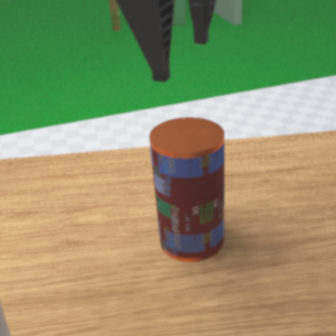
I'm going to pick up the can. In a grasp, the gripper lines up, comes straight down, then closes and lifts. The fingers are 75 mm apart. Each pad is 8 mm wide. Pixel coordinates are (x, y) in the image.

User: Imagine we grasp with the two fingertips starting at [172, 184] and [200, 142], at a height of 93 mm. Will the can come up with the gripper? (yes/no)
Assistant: yes
